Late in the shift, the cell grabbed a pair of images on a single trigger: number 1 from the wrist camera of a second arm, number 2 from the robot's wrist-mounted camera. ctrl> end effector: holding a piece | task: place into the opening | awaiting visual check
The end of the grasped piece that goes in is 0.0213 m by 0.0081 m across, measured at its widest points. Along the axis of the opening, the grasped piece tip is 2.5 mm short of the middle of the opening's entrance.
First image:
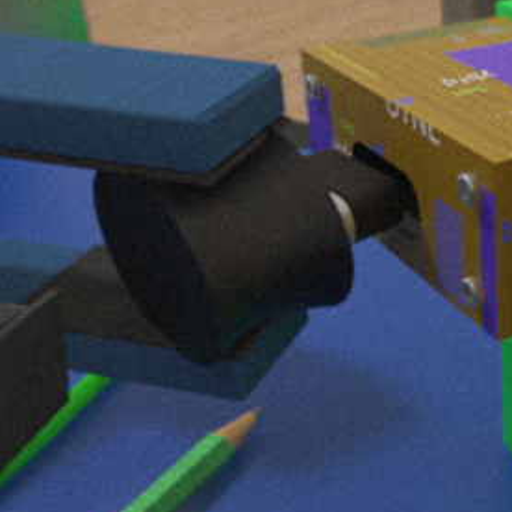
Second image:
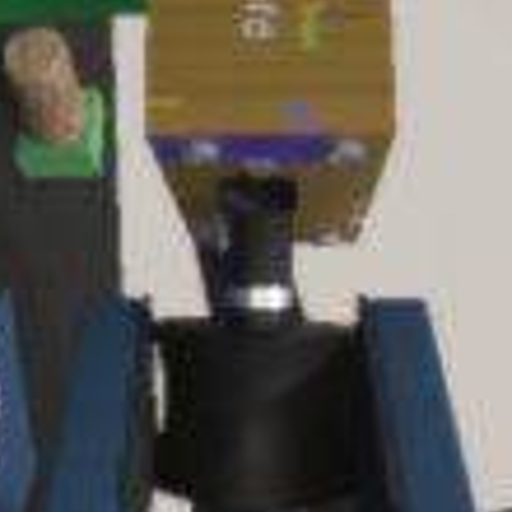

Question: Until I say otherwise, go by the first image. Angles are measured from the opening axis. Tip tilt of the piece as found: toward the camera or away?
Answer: As found, the tip is tilted 8° away from the camera.
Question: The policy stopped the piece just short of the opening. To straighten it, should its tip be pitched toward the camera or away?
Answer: Its tip should be pitched toward the camera.
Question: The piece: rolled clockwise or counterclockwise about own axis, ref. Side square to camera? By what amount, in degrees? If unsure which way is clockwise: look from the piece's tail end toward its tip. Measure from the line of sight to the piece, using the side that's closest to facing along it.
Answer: 31 degrees clockwise
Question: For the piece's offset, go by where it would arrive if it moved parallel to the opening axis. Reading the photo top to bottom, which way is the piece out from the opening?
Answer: Toward the top
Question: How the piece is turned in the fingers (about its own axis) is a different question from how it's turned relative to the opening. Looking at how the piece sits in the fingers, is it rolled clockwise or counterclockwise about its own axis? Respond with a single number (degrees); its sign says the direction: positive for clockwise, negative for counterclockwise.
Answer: 0
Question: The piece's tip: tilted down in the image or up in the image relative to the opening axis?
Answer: up
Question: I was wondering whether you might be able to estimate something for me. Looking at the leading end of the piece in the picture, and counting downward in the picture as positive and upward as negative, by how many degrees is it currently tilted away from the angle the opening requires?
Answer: -7°
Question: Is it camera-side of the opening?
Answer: No.
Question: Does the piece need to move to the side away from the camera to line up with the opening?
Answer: No
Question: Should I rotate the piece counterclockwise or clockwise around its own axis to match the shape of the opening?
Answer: counterclockwise
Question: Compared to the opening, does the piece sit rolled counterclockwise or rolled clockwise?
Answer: clockwise
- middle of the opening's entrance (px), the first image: (384, 188)
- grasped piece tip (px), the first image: (364, 184)
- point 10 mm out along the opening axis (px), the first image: (324, 203)
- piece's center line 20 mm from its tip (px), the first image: (251, 228)
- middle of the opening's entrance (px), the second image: (255, 197)
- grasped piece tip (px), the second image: (260, 212)
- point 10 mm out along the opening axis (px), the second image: (256, 272)
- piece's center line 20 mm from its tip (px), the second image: (255, 365)
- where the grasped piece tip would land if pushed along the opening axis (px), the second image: (260, 194)
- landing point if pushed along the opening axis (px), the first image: (379, 181)
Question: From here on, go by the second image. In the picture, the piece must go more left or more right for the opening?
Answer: More left
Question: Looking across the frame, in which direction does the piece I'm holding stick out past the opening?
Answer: To the right.
